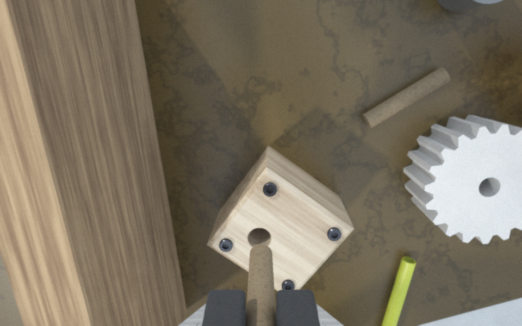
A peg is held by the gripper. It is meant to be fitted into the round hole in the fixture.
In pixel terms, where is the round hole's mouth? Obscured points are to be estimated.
(259, 238)
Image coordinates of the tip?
(261, 254)
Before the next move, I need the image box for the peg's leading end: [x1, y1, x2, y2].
[249, 244, 272, 264]
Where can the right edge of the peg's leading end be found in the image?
(272, 255)
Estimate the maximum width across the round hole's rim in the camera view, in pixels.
24 px
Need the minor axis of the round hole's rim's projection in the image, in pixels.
21 px
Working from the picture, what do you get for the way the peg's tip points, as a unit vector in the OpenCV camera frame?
[0.00, -0.30, 0.95]
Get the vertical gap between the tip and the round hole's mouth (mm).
24.2 mm
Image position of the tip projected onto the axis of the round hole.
(255, 277)
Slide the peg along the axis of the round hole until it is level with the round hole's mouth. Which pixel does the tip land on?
(263, 219)
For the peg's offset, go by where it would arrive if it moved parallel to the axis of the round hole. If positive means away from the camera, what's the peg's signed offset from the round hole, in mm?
-8.1 mm
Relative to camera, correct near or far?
Far
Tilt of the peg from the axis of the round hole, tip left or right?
left
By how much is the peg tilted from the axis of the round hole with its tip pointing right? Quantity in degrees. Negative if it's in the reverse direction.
-2.5
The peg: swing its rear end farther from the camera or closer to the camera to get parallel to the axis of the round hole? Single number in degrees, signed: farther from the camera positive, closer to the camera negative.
-1.1
